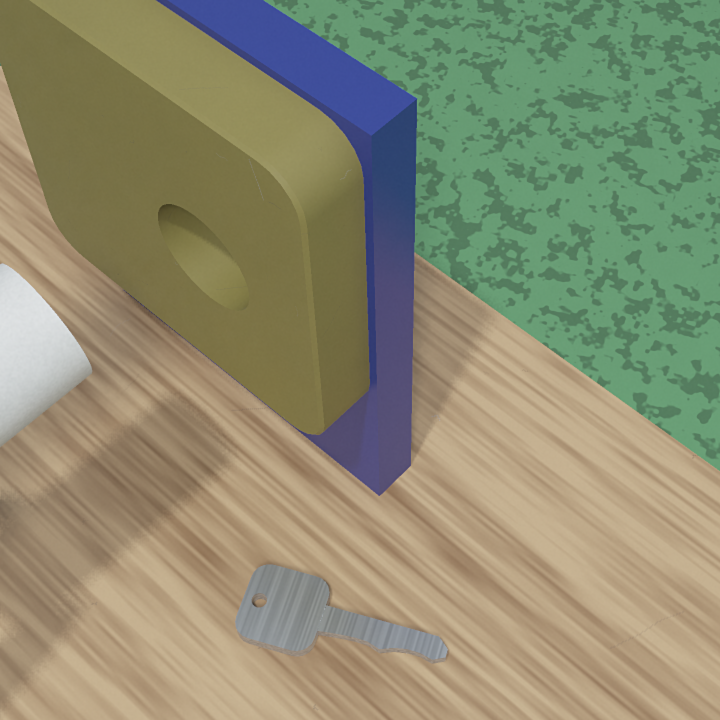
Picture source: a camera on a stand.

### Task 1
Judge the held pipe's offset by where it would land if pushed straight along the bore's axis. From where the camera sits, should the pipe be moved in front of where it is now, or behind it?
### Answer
behind
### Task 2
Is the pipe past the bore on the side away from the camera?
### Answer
No
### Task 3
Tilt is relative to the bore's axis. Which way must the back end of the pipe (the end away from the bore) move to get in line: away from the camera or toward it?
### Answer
Toward it
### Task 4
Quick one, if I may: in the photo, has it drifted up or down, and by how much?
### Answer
Up, 10 mm
